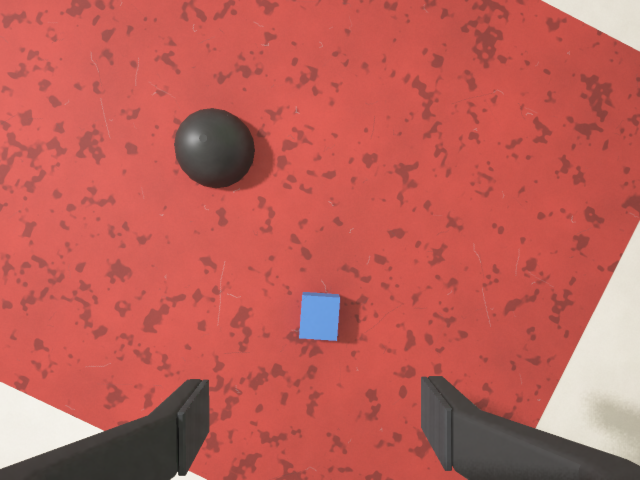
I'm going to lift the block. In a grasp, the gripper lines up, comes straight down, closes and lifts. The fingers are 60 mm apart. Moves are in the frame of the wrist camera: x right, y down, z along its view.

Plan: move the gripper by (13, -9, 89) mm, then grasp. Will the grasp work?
Yes

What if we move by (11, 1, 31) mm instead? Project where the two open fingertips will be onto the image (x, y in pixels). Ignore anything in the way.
(267, 365) and (424, 363)

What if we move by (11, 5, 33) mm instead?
(268, 375) and (423, 372)

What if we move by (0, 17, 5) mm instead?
(215, 453) and (415, 449)

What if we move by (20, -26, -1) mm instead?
(280, 315) and (493, 313)

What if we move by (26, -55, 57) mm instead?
(309, 222) and (439, 221)

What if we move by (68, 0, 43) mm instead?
(408, 353) and (551, 351)

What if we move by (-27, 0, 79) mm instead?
(208, 329) and (323, 327)

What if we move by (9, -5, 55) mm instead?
(270, 333) and (402, 331)
